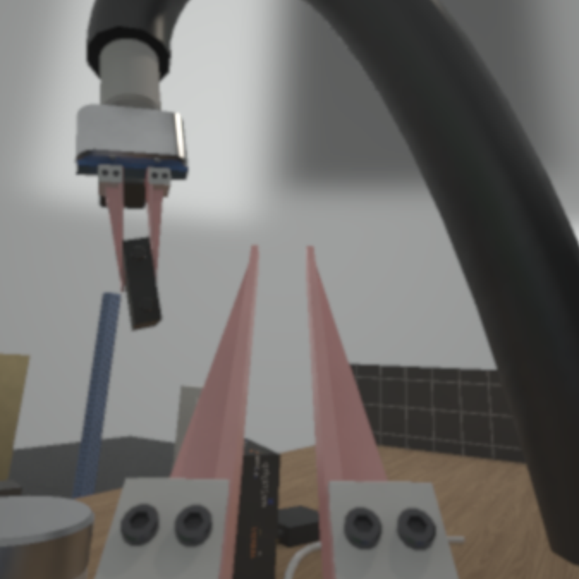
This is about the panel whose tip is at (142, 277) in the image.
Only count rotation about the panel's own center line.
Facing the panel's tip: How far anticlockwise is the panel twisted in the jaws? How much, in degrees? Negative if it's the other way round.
8
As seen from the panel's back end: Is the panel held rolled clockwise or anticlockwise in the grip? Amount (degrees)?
8° clockwise
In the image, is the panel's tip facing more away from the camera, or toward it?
toward
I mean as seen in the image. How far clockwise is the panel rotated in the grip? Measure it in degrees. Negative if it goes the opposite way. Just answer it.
-8
